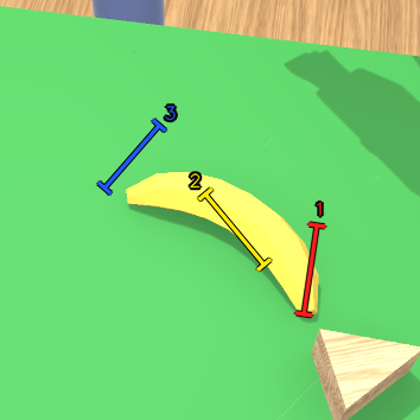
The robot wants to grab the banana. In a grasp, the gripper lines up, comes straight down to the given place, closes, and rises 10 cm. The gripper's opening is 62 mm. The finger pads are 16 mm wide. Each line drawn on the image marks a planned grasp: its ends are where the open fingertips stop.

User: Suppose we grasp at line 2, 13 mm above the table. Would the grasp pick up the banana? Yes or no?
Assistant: No
